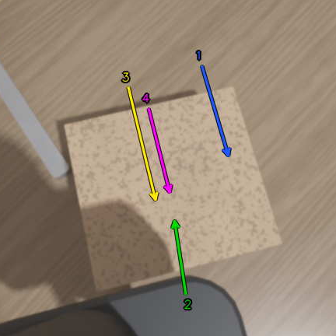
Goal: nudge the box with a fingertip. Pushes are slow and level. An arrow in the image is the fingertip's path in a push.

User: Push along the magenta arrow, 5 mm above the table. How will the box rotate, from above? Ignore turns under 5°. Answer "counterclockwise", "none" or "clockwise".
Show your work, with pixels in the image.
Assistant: The push goes from (148, 109) to (169, 191).
In the image, it goes mostly down.
The center of mass is at (169, 192). Projected to the push's height, it's at (169, 198).
The push's line passes through the center of mass.
Pushing down, through the center of mass, slides it with almost no turn.
Answer: none
